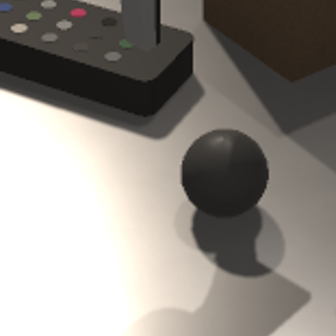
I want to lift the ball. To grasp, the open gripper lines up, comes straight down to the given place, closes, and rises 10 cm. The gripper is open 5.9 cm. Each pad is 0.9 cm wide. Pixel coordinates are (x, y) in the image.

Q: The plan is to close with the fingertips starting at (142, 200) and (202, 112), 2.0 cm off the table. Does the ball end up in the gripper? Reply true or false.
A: false
